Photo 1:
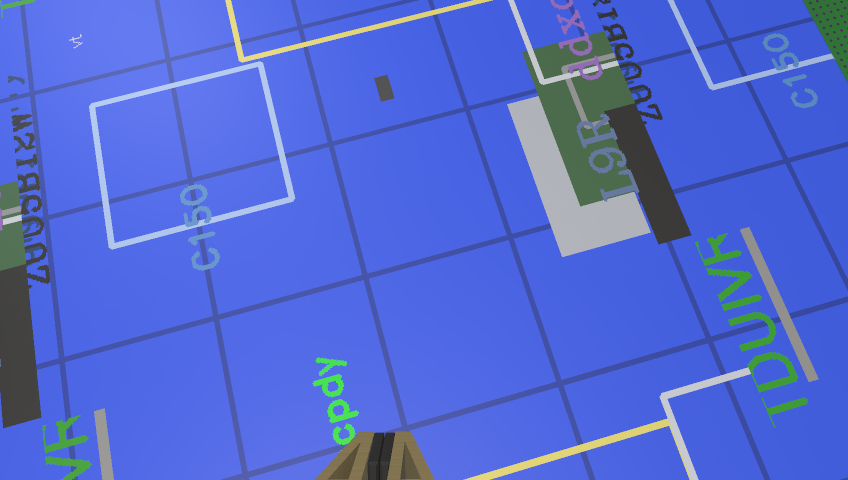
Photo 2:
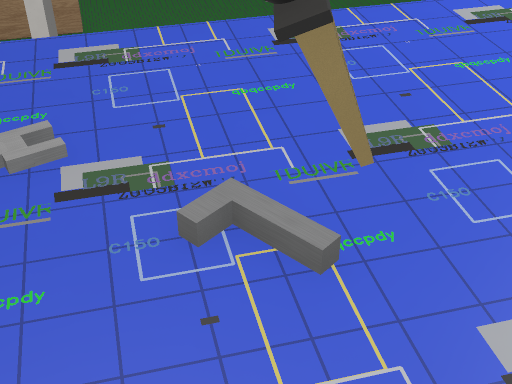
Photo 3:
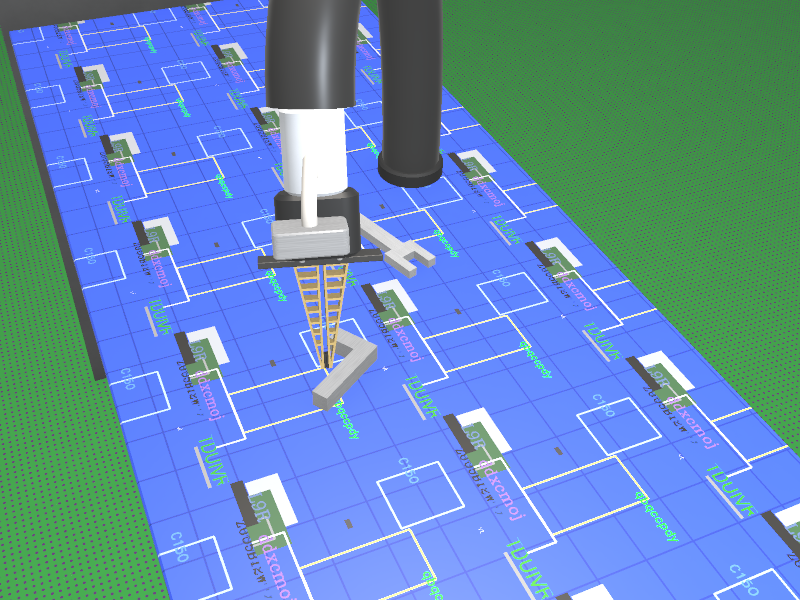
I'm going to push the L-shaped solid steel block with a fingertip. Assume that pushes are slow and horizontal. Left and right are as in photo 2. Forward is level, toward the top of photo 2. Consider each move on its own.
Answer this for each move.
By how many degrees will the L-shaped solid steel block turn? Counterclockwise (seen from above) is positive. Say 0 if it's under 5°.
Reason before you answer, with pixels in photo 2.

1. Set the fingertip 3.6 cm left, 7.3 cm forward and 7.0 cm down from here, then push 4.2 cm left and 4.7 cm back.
Center of mass: [255, 221]
Path: [292, 186] to [230, 228]
Looking along the push, its line passes 1.2 cm right of the center of mass.
Pushing on the right turns it counterclockwise.
Answer: 39

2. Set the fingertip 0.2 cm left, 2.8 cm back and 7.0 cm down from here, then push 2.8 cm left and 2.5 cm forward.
Center of mass: [255, 221]
Path: [357, 285] to [307, 257]
Looking along the push, its line passes 0.1 cm left of the center of mass.
That leaves almost no lever to turn it.
Answer: 0

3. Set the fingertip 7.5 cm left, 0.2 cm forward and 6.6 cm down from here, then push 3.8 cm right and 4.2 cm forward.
Center of mass: [255, 221]
Path: [234, 247] to [292, 205]
Looking along the push, its line passes 0.6 cm right of the center of mass.
Pushing on the right turns it counterclockwise.
Answer: 23
